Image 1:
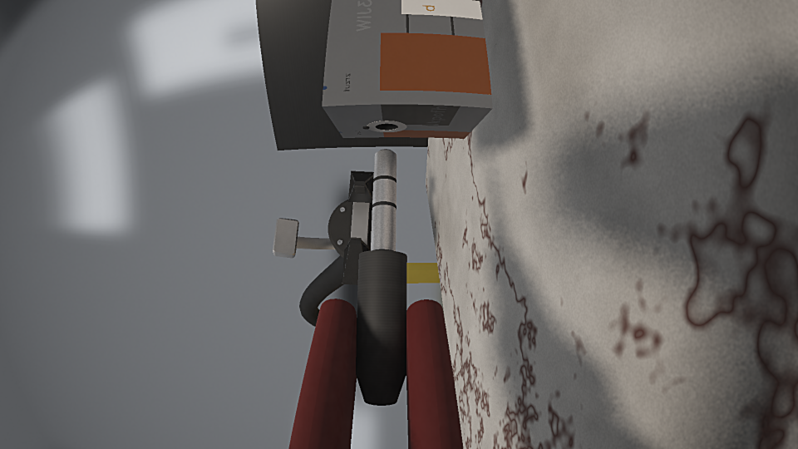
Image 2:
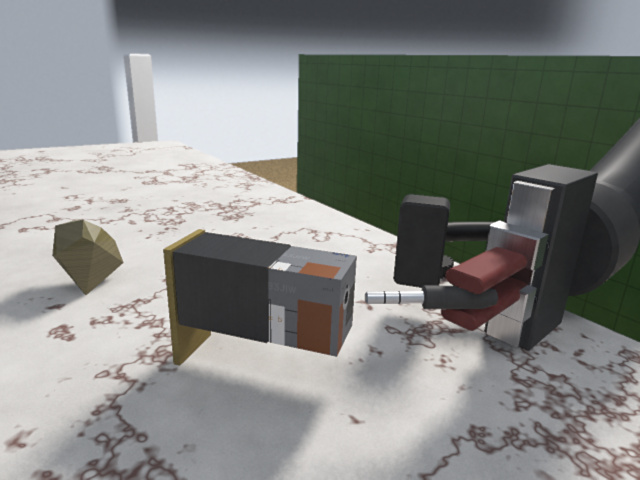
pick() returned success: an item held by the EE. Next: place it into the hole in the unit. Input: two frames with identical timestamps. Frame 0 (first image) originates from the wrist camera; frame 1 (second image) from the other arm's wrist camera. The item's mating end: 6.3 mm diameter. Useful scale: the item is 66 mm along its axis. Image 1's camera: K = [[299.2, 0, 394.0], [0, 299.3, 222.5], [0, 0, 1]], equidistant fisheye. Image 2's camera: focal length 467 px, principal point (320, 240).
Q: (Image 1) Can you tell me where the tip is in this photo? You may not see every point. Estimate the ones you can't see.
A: (385, 153)
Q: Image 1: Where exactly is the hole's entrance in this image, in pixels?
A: (386, 126)
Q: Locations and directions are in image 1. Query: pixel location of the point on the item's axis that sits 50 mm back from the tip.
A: (381, 336)
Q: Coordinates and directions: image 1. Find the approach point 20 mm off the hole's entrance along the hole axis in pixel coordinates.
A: (386, 191)
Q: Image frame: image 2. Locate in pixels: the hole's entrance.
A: (346, 297)
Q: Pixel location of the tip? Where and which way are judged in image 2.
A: (365, 297)
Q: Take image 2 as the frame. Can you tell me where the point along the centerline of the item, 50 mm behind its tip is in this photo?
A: (462, 297)
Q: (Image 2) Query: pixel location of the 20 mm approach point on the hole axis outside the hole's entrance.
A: (385, 304)
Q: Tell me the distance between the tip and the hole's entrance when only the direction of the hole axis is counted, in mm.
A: 9.0 mm
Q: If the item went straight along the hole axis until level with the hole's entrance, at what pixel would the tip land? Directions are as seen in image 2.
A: (347, 294)
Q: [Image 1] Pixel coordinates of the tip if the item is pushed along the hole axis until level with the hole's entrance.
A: (385, 123)
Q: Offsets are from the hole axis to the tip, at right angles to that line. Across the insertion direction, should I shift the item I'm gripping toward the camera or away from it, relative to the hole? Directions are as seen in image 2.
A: I should shift it toward the camera.
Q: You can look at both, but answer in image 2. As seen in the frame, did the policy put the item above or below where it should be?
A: Above
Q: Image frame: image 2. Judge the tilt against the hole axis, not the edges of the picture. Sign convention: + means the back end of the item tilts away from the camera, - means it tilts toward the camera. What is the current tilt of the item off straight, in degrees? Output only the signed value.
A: +18
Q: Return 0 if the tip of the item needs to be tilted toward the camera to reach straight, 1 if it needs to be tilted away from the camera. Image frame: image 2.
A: 1
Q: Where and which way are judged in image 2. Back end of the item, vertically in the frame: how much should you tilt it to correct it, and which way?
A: 10°, down
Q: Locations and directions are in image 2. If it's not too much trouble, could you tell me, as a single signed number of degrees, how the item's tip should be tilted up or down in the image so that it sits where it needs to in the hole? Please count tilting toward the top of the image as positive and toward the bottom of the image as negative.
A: +10°
